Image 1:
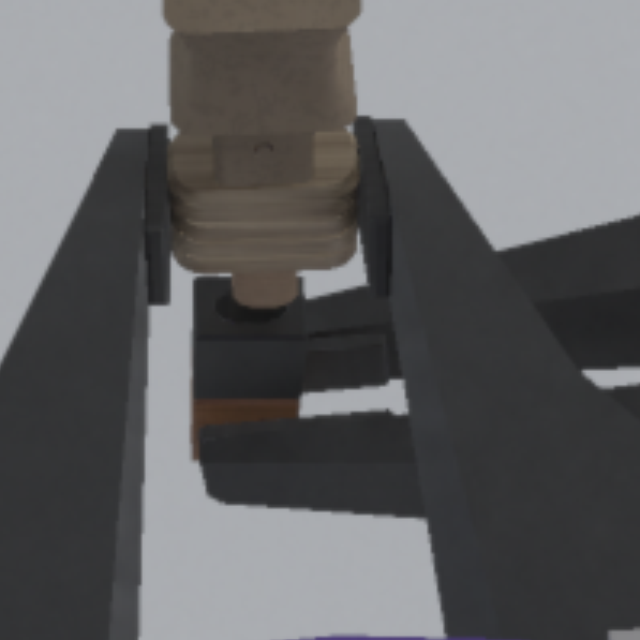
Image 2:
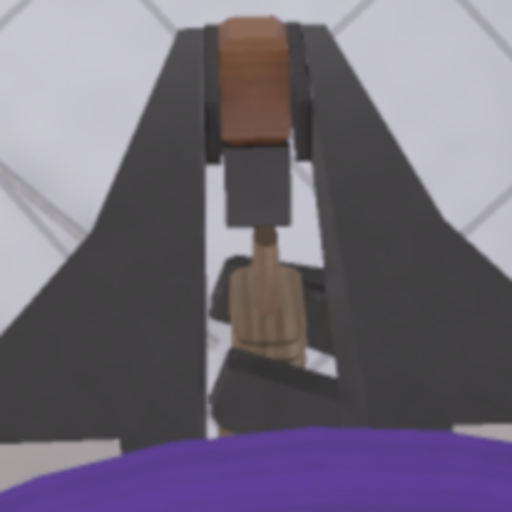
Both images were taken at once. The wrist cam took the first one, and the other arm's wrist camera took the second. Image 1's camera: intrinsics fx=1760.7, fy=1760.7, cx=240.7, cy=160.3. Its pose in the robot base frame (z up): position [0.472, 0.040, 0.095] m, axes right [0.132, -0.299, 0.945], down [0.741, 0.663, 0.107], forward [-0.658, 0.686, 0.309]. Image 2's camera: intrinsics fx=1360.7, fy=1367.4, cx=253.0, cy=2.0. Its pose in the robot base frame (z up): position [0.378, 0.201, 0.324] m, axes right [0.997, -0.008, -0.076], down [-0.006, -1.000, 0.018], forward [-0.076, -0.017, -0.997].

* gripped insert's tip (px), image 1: (265, 295)
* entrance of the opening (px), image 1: (250, 305)
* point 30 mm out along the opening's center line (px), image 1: (265, 101)
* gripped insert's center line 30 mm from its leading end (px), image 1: (261, 85)
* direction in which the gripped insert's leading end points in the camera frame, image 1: [0.02, 0.67, 0.74]
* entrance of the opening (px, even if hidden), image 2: (257, 209)
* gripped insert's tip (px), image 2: (265, 234)
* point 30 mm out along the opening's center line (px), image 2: (263, 418)
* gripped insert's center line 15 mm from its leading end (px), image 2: (267, 337)
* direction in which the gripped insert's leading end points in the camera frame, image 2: [-0.02, -0.94, -0.34]
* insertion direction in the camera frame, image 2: [-0.03, -0.96, -0.28]
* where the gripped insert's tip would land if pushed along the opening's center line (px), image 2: (264, 213)
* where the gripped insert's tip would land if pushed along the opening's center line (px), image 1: (263, 312)
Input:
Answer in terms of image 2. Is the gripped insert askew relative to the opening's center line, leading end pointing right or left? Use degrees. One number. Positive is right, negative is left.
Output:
0
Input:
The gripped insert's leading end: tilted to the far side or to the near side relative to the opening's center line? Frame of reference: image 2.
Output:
near side
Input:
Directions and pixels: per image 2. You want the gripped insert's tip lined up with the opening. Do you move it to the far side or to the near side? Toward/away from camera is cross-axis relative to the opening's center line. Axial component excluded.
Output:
far side
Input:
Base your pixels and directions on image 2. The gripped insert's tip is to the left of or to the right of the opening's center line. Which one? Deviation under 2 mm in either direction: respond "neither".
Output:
neither
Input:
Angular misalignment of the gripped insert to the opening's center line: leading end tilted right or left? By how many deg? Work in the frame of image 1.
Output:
right, 3°
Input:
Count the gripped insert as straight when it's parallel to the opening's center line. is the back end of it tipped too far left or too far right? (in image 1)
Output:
left
